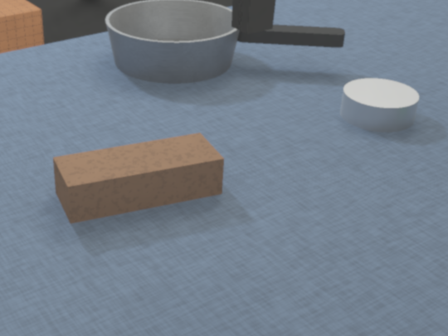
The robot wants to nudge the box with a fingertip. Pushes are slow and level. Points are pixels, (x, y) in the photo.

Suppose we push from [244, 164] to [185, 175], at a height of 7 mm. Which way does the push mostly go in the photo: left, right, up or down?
left

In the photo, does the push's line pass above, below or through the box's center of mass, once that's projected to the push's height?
Through it

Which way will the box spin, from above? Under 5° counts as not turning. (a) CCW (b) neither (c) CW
b
